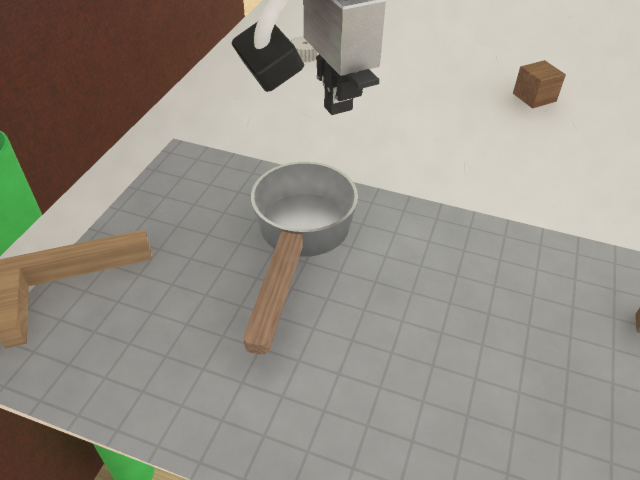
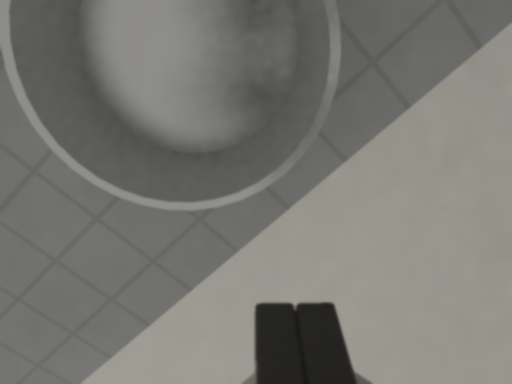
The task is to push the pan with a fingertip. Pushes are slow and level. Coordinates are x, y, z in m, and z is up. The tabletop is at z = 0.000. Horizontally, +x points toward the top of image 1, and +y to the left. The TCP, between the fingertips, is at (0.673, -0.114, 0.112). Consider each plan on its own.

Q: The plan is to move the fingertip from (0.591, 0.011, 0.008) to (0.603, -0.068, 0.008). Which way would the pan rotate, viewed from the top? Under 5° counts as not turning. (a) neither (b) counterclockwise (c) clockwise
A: a

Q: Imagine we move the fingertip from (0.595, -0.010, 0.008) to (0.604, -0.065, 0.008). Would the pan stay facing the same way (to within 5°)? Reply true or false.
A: true

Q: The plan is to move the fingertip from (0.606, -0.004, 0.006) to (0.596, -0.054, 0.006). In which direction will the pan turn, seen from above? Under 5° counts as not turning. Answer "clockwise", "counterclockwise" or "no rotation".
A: counterclockwise
